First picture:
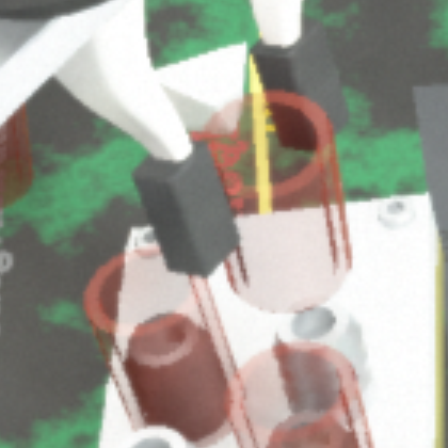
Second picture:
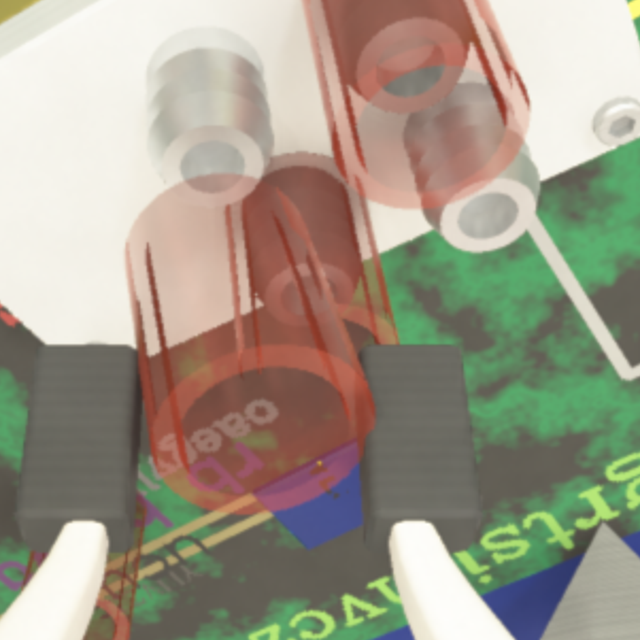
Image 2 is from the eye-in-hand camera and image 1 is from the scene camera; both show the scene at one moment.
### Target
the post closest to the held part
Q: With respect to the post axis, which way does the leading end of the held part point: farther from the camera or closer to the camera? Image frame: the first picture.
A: Farther

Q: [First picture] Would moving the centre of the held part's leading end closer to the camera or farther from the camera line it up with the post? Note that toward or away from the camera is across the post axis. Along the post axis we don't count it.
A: Closer

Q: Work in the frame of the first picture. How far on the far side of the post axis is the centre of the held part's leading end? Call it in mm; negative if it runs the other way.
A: 1.3

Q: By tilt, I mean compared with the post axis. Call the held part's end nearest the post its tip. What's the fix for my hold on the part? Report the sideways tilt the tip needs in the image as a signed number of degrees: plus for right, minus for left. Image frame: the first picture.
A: 3°
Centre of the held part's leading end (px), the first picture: [289, 262]
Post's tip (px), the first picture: [312, 322]
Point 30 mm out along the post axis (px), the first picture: [273, 186]
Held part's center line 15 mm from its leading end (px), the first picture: [277, 203]
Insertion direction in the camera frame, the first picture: [0.22, 0.64, 0.74]
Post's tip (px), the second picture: [212, 167]
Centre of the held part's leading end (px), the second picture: [216, 254]
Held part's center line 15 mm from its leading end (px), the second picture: [238, 337]
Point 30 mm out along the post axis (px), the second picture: [229, 360]
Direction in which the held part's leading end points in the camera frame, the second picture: [-0.17, -0.63, 0.76]
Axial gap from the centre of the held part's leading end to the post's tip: 13.0 mm
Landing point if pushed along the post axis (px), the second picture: [210, 178]
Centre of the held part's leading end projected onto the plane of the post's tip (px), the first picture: [305, 318]

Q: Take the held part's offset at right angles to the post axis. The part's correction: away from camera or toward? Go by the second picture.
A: Toward the camera.

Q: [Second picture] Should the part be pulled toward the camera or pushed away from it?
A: pulled
